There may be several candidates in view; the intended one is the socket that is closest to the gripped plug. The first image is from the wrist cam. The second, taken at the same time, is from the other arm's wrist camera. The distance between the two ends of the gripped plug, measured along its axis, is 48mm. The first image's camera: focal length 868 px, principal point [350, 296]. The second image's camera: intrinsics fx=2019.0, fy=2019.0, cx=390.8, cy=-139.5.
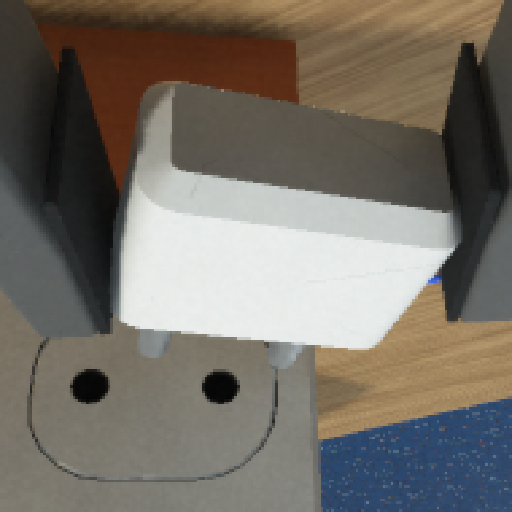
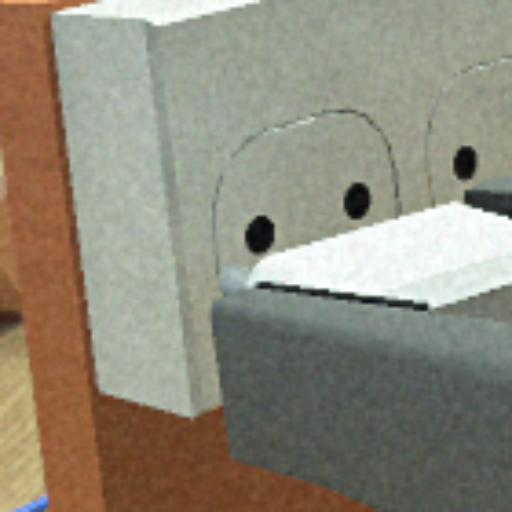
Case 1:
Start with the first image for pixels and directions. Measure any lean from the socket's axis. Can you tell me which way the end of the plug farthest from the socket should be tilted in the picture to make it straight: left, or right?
Left

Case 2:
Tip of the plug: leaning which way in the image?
Left

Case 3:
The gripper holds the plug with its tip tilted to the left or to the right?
The tip is tilted to the left.

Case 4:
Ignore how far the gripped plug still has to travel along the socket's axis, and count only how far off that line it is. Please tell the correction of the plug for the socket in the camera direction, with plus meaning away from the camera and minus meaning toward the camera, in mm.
-2.8 mm

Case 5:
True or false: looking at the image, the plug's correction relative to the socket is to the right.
False

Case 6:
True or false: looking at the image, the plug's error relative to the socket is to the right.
True
